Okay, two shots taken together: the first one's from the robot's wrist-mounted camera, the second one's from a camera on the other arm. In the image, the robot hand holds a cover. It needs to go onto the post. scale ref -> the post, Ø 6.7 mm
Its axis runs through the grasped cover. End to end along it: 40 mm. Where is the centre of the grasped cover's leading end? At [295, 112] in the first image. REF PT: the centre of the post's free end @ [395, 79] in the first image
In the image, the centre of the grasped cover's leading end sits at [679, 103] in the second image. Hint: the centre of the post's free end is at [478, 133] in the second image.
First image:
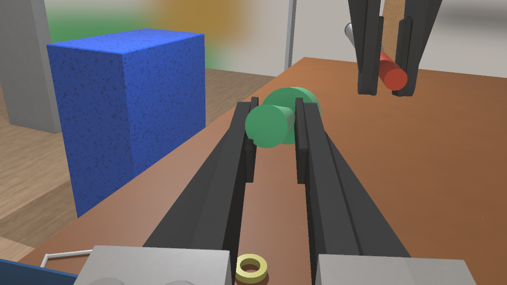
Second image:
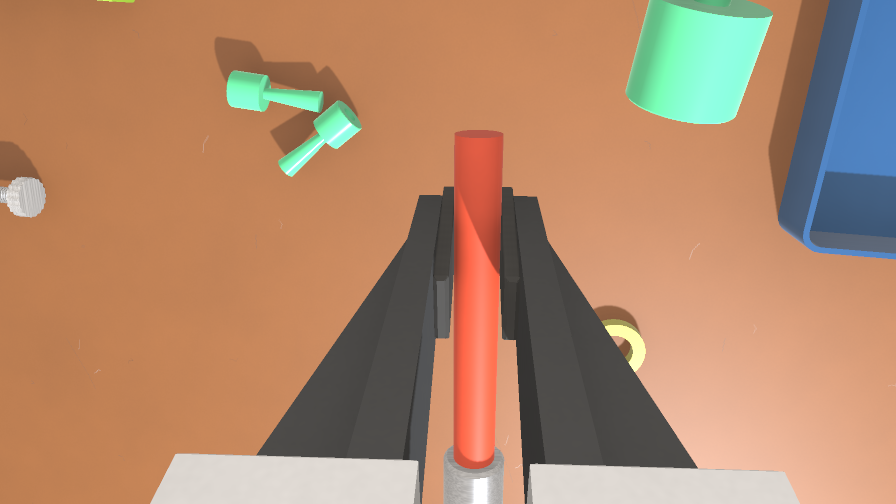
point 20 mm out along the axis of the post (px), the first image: [411, 97]
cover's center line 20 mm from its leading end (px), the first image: [283, 118]
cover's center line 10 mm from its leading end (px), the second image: [700, 34]
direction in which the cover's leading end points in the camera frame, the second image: [-0.11, 0.83, 0.55]
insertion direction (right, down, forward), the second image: [0.00, 0.94, 0.34]
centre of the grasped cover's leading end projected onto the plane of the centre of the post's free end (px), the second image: [677, 123]
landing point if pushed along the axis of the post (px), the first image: [295, 109]

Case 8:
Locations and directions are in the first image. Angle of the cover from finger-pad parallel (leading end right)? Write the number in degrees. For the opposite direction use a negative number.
+12

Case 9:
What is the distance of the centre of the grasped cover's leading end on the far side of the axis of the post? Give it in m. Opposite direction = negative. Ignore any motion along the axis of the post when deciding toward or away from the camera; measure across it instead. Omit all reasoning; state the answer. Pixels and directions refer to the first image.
+0.001

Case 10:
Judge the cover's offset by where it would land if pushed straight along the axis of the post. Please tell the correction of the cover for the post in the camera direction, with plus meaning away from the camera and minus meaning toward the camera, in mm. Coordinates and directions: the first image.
-1 mm

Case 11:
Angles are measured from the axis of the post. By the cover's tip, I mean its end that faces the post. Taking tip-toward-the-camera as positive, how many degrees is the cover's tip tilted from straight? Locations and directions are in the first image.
-15 degrees

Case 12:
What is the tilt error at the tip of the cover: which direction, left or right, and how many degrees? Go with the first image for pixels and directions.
Right, 2°
